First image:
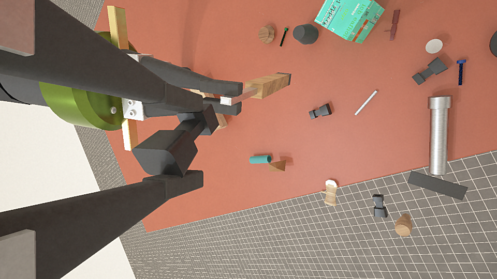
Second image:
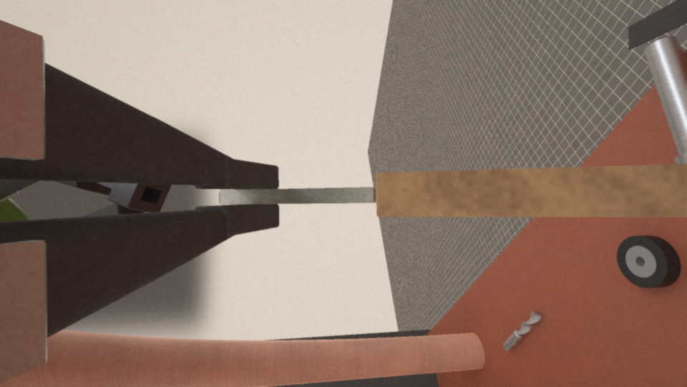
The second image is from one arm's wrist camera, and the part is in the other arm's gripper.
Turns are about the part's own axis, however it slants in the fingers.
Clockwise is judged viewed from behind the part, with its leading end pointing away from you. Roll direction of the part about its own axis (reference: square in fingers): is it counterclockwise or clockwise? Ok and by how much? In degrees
2.4 deg clockwise
